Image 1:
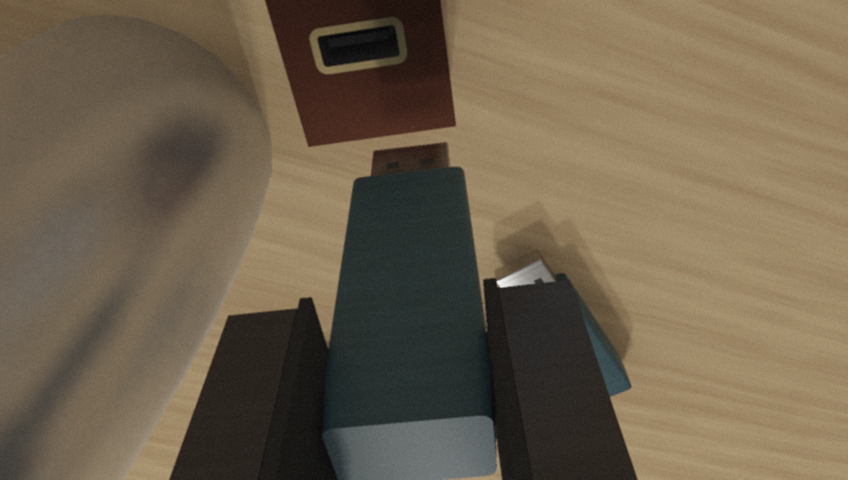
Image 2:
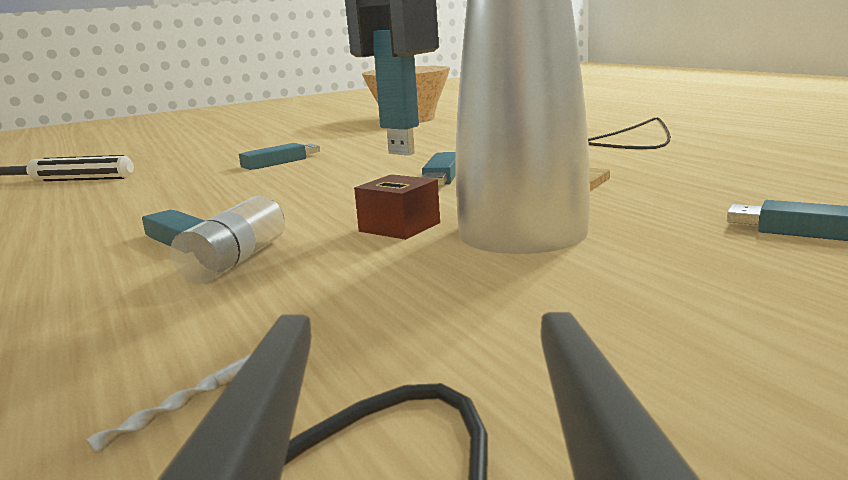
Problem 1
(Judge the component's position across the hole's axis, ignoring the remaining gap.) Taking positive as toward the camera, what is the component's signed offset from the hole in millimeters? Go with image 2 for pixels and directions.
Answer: -16.0 mm
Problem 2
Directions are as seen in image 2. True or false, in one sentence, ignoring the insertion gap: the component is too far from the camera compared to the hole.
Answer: True, it is too far from the camera.
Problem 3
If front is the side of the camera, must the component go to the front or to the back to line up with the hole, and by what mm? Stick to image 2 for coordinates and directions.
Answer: To the front, 16.0 mm.
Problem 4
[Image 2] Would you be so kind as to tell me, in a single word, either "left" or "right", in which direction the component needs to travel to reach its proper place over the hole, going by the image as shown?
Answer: left
